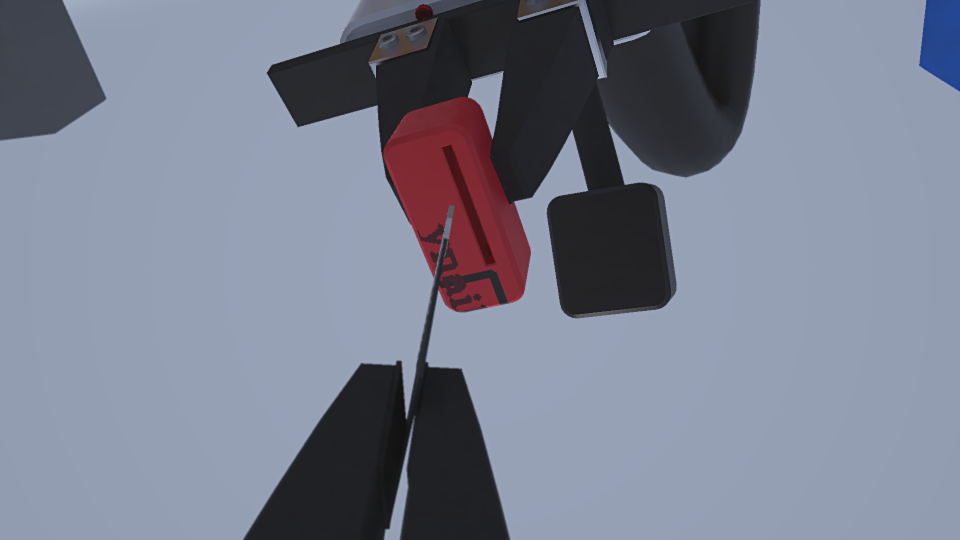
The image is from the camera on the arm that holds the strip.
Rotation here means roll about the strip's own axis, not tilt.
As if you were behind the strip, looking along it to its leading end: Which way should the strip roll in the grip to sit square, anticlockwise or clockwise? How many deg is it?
11 degrees anticlockwise
